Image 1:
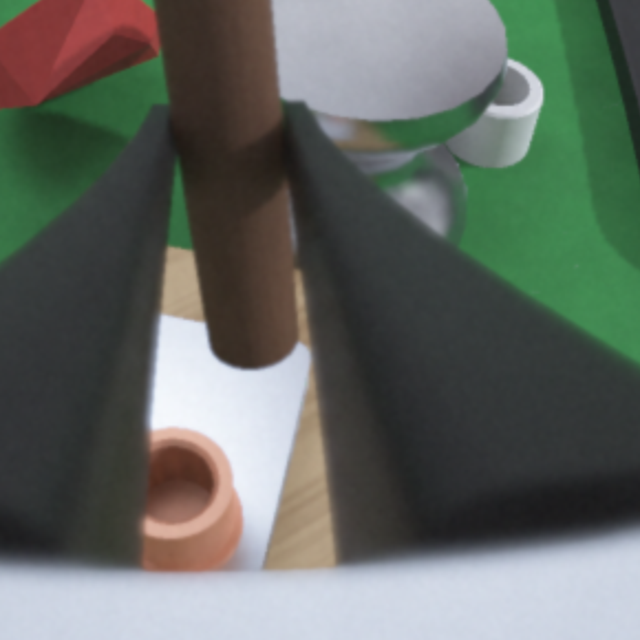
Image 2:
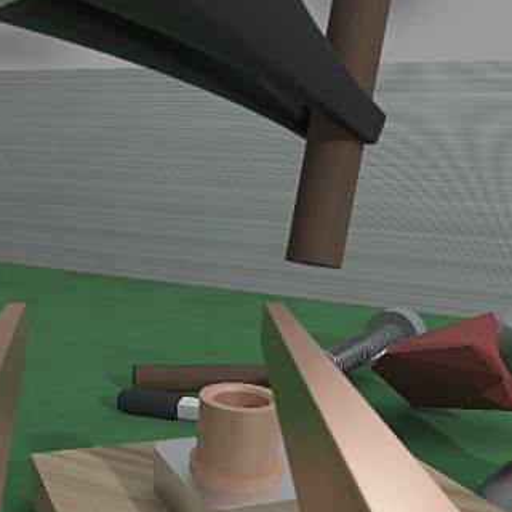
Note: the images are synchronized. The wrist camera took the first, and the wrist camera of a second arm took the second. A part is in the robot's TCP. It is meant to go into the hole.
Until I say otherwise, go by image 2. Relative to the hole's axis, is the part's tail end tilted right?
yes
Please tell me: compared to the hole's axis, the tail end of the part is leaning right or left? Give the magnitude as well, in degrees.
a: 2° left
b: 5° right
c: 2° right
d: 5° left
b
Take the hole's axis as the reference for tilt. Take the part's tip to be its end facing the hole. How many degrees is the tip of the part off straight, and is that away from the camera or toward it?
12°, toward the camera
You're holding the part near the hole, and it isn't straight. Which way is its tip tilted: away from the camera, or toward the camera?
toward
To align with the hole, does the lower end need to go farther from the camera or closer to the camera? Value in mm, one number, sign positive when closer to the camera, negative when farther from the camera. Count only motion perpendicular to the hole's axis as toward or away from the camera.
-6.9
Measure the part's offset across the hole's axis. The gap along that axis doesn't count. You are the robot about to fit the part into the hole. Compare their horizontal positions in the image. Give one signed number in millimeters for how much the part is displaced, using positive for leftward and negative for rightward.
-18.2 mm
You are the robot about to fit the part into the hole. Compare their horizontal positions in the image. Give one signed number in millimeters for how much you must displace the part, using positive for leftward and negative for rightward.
+18.2 mm
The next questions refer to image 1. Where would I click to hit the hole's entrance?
(171, 480)
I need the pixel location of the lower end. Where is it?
(253, 337)
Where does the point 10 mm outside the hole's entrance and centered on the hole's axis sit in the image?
(167, 462)
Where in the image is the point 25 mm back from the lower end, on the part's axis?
(240, 228)
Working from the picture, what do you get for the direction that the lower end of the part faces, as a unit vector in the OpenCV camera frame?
[0.11, 0.84, 0.54]
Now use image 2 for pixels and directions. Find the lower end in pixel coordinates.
(312, 264)
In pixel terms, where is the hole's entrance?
(241, 396)
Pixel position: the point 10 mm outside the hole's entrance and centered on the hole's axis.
(243, 367)
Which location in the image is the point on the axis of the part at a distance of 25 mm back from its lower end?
(328, 180)
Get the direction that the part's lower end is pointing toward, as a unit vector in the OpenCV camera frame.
[-0.17, 0.98, 0.05]
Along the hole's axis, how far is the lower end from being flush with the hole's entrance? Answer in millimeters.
46.1 mm
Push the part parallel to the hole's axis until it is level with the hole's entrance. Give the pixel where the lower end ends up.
(298, 410)
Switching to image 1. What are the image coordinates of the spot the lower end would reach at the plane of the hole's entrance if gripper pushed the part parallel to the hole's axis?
(252, 447)
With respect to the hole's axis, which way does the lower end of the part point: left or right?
right
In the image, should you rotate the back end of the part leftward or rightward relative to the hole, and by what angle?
Rightward, 4°
